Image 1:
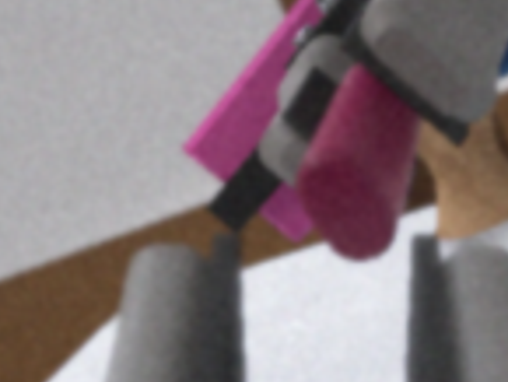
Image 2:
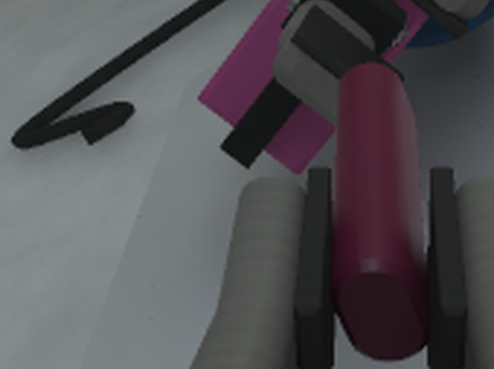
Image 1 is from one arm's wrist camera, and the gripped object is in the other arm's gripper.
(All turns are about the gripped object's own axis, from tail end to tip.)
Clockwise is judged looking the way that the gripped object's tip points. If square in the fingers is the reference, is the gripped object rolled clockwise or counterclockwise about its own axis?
Counterclockwise
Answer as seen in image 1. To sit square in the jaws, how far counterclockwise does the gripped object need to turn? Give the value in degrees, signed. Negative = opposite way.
19
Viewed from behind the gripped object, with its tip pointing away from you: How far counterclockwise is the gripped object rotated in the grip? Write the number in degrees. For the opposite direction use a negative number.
19
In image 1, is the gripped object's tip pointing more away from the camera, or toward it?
Toward
